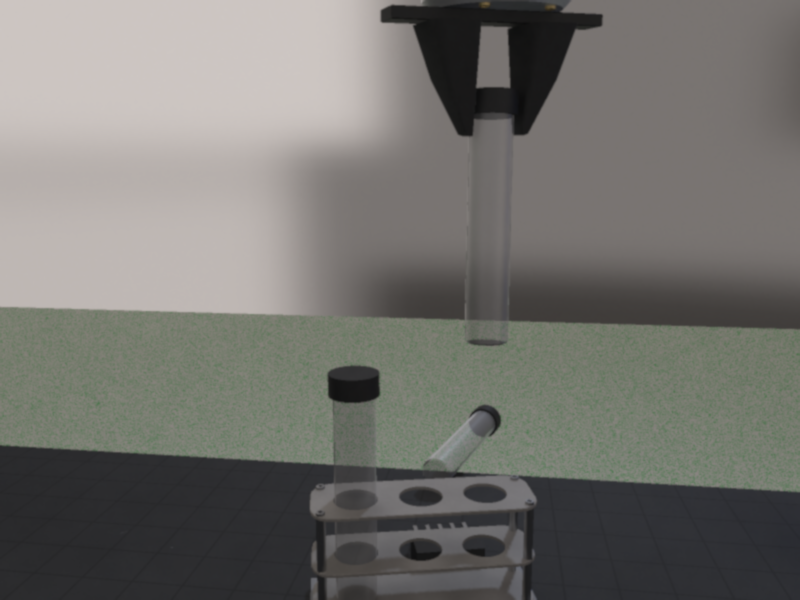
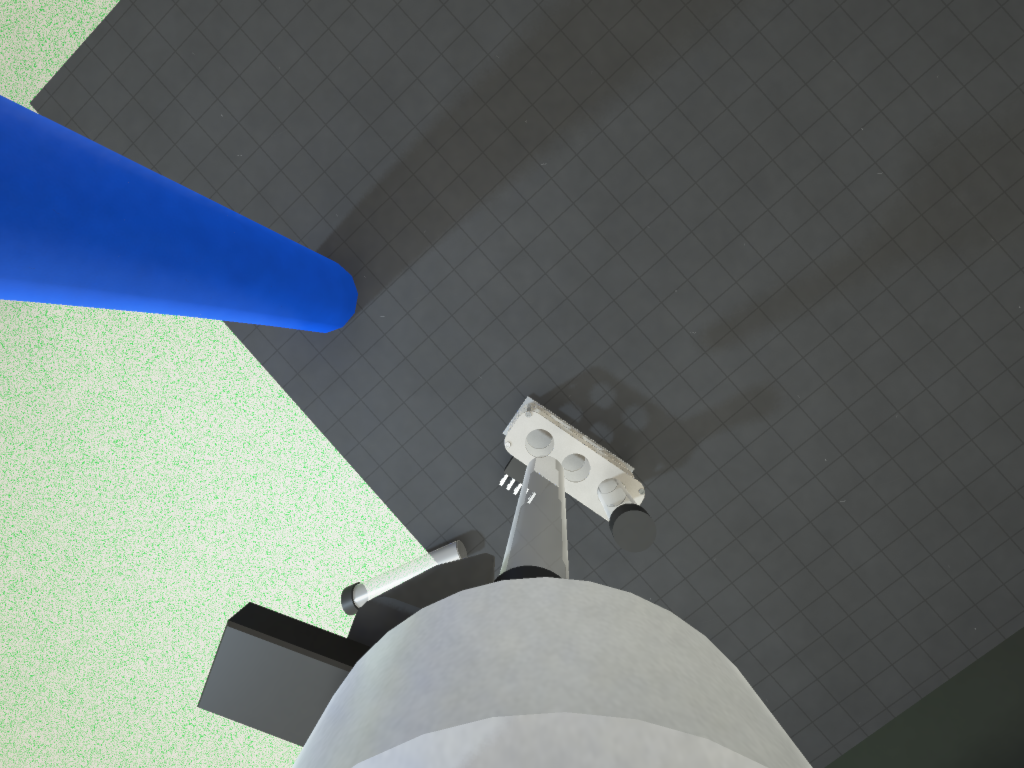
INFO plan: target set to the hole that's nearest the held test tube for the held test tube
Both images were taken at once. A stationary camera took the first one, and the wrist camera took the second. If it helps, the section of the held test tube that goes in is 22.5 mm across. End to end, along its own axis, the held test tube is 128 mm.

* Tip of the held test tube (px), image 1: [486, 342]
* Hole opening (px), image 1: [484, 492]
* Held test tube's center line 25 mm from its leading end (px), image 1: [487, 294]
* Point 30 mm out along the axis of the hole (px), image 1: [485, 441]
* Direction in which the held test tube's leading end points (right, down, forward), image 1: [-0.01, 0.99, 0.11]
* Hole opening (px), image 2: [539, 443]
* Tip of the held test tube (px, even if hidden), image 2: [544, 473]
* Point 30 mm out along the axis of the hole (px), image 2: [540, 452]
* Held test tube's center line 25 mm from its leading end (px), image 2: [543, 489]
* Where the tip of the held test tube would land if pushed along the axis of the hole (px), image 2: [542, 442]
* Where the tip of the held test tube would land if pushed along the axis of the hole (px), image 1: [482, 494]
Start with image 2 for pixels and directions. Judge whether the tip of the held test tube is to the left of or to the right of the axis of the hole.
Right
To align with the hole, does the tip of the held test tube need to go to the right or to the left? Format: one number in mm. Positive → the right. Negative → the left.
-2
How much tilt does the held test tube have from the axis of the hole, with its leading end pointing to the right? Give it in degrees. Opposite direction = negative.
3.3
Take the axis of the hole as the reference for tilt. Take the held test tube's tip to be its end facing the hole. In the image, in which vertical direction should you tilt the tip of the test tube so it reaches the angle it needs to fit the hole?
Down
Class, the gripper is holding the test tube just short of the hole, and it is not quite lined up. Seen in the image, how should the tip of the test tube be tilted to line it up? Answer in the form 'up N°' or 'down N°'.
down 2.9°
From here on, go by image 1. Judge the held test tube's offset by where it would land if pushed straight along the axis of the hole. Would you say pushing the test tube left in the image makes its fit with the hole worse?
Yes
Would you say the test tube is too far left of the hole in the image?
Yes
